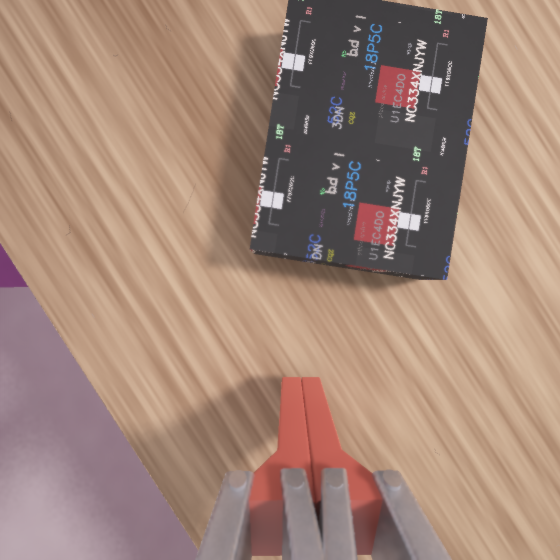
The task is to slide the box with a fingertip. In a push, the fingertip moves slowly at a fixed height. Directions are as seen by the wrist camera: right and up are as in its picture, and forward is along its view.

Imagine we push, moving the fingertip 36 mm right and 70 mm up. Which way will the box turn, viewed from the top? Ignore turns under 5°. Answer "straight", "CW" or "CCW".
CCW

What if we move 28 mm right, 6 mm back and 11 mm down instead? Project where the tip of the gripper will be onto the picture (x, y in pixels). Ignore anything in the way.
(369, 431)

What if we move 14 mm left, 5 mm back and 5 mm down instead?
(267, 418)

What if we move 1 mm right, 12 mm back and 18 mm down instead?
(305, 459)
